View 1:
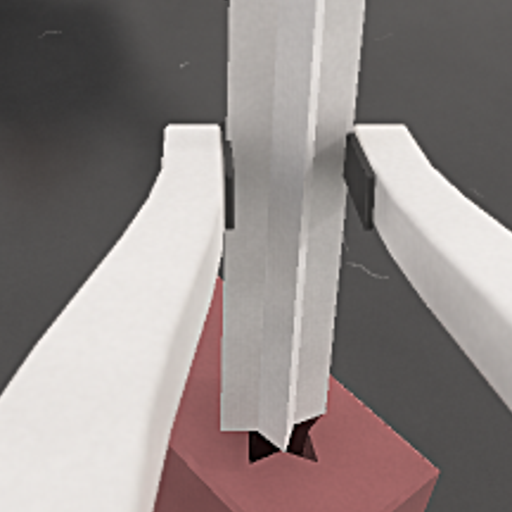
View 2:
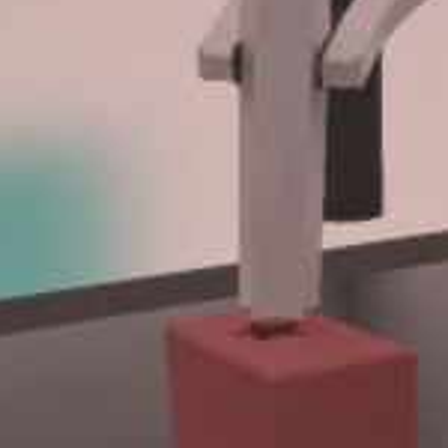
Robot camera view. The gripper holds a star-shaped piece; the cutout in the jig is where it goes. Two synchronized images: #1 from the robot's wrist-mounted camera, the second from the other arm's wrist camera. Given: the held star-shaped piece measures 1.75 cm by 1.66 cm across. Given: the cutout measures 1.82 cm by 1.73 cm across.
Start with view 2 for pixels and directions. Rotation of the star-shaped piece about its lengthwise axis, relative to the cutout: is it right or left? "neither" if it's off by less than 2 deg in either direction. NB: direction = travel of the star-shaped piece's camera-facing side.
left
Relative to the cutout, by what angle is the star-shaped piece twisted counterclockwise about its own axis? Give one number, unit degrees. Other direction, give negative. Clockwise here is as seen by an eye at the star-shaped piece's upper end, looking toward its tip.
-28
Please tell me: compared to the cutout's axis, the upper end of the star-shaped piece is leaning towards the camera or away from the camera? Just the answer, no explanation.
towards
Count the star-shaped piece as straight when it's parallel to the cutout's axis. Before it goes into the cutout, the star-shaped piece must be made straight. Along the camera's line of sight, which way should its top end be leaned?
Away from the camera
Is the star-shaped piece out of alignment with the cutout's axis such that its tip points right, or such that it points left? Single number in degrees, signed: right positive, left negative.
-4
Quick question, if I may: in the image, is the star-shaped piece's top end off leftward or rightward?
It is off 4° rightward.
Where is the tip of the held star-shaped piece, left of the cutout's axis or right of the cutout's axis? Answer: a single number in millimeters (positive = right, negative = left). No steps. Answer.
2.3
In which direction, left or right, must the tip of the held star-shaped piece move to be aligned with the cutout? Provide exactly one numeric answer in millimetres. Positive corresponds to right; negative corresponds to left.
-2.3
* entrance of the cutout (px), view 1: (277, 423)
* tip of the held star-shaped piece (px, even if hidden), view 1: (268, 413)
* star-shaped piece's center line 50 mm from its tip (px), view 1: (282, 156)
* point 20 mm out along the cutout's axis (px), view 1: (295, 341)
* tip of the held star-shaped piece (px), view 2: (278, 312)
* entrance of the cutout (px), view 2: (269, 330)
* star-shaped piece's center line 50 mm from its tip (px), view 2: (283, 67)
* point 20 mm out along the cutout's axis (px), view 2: (263, 237)
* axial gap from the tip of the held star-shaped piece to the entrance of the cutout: 3.8 mm
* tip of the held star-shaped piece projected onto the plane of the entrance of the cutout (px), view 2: (279, 329)
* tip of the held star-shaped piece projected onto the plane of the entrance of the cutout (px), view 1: (264, 427)
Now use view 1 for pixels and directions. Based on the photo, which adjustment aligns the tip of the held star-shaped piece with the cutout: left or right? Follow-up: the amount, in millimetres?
right, 1.8 mm
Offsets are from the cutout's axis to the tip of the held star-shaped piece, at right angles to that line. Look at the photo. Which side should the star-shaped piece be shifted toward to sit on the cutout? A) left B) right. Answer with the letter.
B
